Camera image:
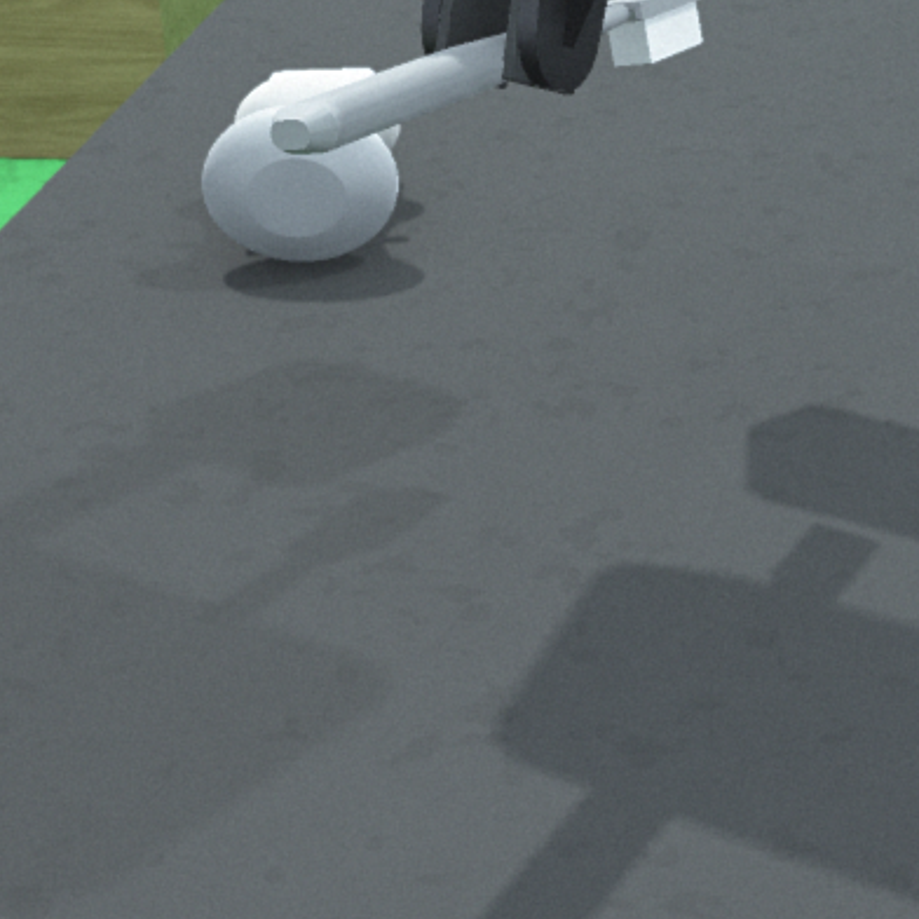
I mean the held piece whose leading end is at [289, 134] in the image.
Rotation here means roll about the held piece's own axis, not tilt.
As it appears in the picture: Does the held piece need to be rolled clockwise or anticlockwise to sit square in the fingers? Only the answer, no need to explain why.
Clockwise

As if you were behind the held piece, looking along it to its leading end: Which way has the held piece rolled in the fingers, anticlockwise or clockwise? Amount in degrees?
Clockwise, 9.0°

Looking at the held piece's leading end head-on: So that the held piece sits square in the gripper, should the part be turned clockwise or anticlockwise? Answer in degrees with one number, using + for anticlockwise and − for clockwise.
-9.0
